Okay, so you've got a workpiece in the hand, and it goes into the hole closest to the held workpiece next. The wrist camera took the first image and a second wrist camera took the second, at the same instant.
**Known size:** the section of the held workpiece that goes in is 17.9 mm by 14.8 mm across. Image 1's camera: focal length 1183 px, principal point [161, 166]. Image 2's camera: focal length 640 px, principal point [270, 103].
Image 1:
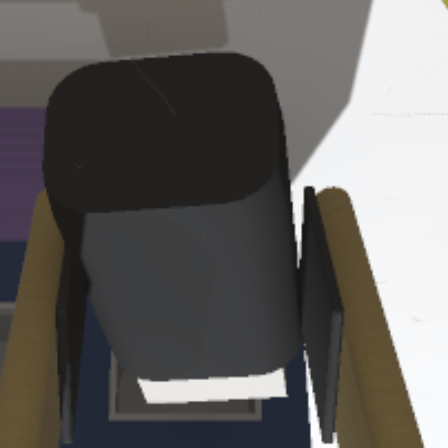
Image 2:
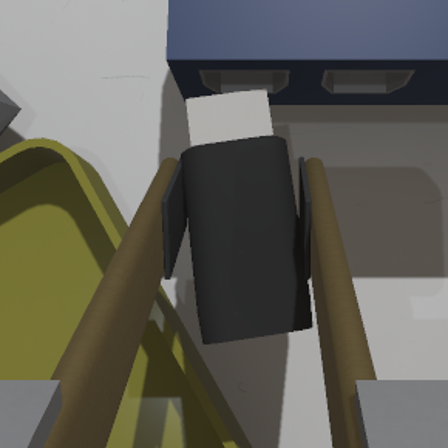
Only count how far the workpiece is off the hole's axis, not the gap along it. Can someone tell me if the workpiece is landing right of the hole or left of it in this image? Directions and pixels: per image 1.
It's landing right of it.
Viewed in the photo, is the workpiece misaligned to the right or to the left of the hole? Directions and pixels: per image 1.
Right
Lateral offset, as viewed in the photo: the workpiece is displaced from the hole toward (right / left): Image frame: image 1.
Right
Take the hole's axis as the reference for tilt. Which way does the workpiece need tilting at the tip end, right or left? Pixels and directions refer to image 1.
Left
